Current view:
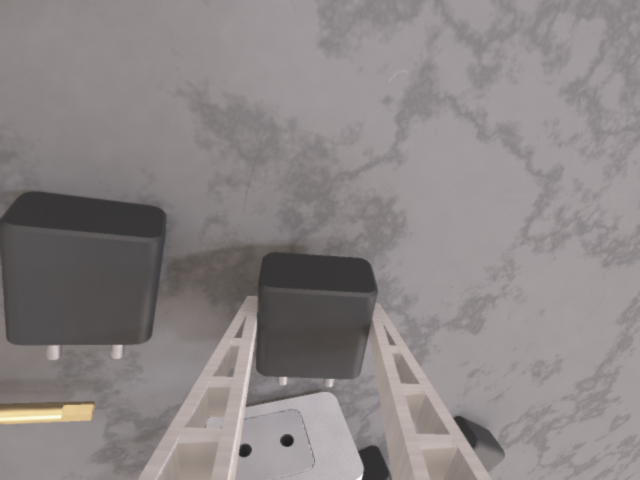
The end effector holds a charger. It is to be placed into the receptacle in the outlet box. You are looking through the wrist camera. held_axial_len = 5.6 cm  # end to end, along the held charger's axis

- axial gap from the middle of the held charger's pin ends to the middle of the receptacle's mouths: 36.0 mm
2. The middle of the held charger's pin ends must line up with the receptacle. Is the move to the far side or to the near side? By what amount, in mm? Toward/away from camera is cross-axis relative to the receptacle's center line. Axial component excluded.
near side, 4.8 mm
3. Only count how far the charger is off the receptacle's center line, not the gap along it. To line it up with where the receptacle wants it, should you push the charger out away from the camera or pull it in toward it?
Pull in
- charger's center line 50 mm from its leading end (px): (317, 284)
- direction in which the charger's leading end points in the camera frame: [-0.11, 0.87, 0.48]
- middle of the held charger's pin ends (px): (305, 382)
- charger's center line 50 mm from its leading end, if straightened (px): (317, 284)
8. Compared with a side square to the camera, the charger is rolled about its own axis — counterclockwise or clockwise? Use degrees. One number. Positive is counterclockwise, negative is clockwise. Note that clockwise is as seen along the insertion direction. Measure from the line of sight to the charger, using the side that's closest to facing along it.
+6
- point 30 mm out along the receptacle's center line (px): (268, 400)
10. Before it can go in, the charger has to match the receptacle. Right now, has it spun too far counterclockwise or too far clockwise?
clockwise
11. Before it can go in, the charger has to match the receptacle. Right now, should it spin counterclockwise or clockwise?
counterclockwise
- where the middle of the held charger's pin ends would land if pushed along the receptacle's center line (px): (298, 436)
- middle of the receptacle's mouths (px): (266, 445)
